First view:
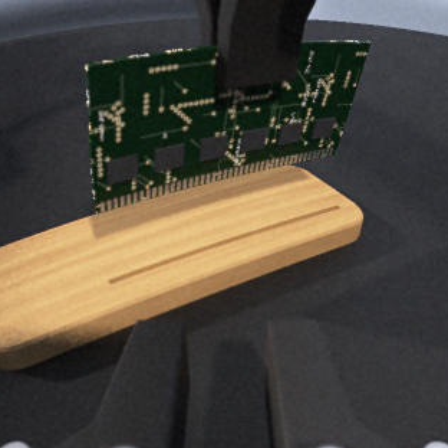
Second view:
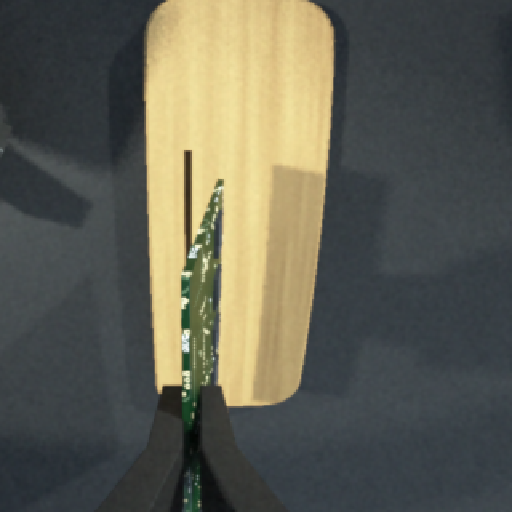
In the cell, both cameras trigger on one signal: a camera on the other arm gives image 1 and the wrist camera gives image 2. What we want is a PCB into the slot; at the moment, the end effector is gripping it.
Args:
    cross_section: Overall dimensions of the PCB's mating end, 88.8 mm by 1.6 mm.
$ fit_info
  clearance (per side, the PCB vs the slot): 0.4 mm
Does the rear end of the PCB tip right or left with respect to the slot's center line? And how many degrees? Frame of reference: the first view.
6.2° right
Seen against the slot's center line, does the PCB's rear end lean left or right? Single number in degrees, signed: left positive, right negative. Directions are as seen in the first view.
-6.2
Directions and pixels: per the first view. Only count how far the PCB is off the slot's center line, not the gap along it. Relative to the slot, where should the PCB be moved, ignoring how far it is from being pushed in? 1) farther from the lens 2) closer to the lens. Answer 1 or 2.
2
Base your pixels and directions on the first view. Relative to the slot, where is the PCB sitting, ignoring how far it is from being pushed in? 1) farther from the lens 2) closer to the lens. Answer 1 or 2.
1
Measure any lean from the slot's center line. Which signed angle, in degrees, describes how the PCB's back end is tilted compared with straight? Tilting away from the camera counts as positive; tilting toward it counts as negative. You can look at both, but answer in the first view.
-8.2°
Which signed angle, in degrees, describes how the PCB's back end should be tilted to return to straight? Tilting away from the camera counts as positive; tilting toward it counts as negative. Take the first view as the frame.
+8.2°
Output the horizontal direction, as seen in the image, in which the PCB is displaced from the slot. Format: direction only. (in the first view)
left
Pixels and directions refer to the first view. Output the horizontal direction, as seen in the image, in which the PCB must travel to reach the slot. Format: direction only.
right
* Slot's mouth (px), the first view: (237, 237)
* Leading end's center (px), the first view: (229, 176)
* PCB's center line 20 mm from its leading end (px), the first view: (238, 122)
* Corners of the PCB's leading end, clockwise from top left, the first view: (101, 209), (328, 153), (330, 156), (103, 212)
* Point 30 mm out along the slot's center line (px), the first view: (241, 154)
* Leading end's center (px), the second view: (217, 328)
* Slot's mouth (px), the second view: (188, 289)
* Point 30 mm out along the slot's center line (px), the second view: (187, 350)
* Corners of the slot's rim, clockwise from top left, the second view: (183, 155), (192, 155), (192, 390), (185, 390)
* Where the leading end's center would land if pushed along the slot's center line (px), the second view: (214, 292)
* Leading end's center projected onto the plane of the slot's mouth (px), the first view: (228, 225)
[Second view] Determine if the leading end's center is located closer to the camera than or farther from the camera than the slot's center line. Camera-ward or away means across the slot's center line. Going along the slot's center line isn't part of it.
Farther
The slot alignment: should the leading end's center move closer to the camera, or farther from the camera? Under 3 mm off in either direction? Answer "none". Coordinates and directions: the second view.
none
